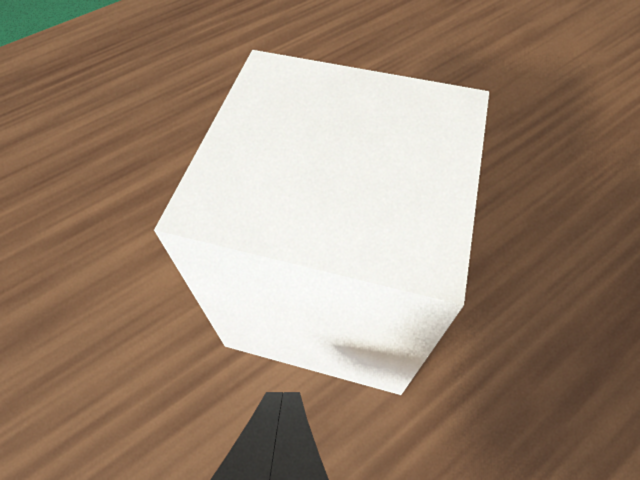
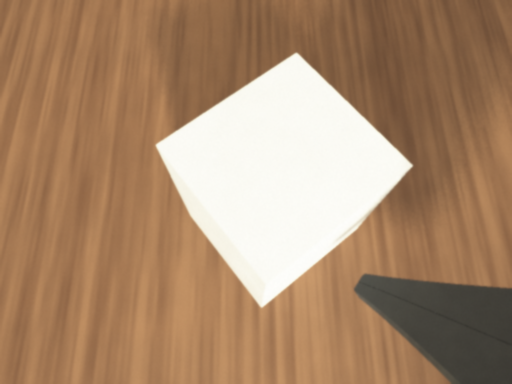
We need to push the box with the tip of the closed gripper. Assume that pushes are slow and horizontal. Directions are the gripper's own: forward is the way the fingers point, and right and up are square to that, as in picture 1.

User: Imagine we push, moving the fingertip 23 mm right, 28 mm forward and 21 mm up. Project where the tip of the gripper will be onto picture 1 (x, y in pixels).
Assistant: (368, 275)

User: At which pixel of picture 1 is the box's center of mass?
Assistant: (334, 240)

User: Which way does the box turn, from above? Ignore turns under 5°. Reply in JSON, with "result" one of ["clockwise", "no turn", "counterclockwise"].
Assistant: {"result": "counterclockwise"}

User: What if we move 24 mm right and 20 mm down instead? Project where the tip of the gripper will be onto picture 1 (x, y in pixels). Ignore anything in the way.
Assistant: (375, 458)

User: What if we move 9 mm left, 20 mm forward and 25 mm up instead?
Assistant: (253, 275)
